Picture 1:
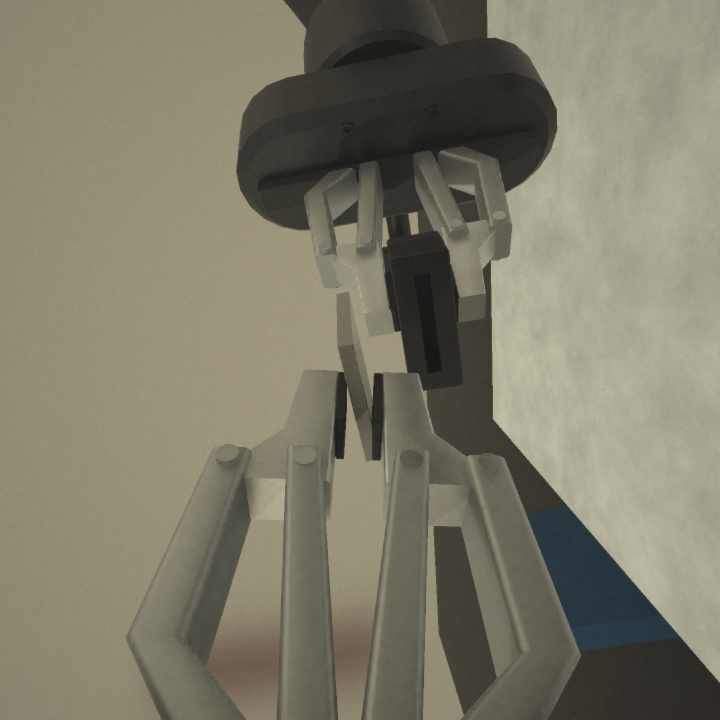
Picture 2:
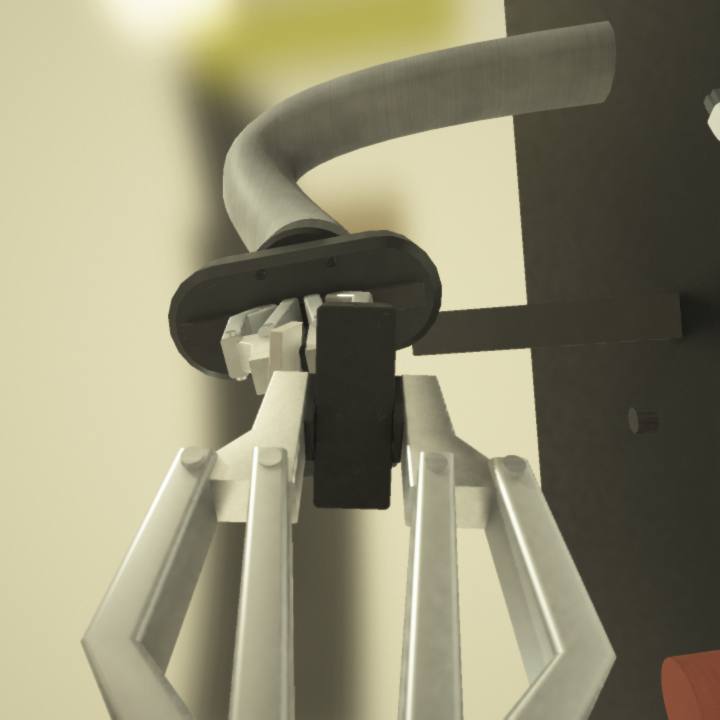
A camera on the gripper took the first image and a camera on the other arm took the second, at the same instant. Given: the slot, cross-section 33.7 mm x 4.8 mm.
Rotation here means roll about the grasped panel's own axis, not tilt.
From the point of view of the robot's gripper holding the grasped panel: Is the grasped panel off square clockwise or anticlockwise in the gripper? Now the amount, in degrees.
Anticlockwise, 13.3°
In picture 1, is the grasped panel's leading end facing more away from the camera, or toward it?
Away
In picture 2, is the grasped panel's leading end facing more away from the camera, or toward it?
Toward
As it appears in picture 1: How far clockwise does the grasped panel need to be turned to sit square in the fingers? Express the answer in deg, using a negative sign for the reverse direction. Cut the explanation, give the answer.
13.3
